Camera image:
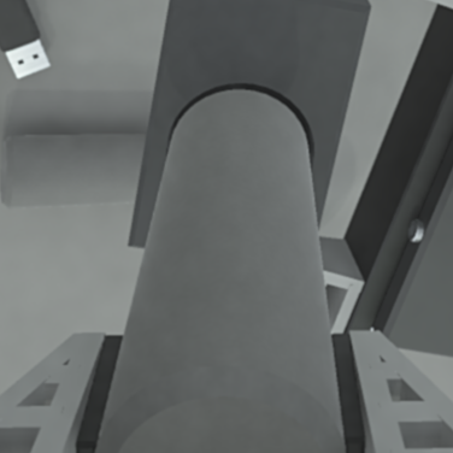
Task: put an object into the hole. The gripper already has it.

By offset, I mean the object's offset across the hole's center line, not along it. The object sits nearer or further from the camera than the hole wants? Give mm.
Nearer, 5.5 mm.
